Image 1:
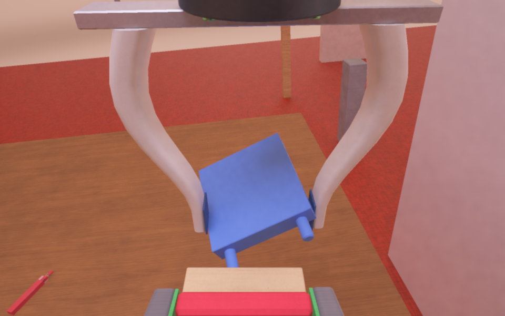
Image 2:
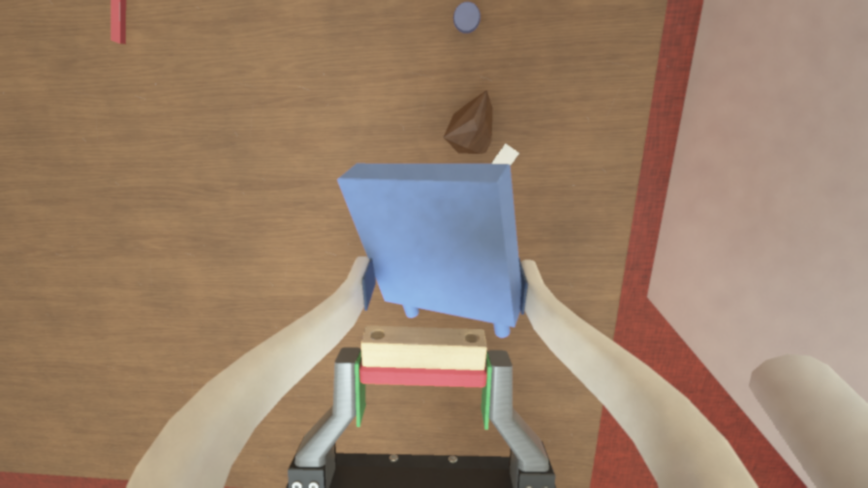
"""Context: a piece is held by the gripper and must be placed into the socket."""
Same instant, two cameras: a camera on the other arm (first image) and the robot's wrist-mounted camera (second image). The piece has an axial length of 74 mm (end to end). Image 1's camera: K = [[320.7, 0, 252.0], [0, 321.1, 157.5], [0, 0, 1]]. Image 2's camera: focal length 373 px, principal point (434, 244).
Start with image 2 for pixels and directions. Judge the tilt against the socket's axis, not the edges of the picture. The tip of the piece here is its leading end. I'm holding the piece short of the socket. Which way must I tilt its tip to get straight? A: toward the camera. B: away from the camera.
A

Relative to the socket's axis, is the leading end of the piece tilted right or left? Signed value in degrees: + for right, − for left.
+13

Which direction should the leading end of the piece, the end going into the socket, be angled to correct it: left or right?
left

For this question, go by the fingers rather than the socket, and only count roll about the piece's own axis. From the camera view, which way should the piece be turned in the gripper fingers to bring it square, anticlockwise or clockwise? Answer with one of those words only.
anticlockwise

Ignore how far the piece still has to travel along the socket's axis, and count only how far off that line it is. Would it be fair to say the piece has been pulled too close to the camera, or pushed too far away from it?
pulled

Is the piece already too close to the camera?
Yes

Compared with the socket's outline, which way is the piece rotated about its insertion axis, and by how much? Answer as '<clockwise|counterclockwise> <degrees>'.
clockwise 25

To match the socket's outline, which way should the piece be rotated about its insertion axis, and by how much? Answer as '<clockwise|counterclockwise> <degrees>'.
counterclockwise 25
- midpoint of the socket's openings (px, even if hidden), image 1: (244, 275)
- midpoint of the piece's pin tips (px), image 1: (270, 255)
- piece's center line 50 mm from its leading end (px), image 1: (249, 183)
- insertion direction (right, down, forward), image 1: [0.01, 0.56, -0.83]
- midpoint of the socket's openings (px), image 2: (424, 335)
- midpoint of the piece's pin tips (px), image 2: (455, 322)
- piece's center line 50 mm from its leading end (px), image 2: (431, 230)
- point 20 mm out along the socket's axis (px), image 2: (425, 299)
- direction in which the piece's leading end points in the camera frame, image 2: [0.20, 0.79, 0.58]
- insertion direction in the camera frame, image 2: [-0.03, 0.91, 0.42]
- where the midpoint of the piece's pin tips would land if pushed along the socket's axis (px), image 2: (453, 340)
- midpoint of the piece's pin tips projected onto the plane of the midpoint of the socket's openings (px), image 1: (271, 272)
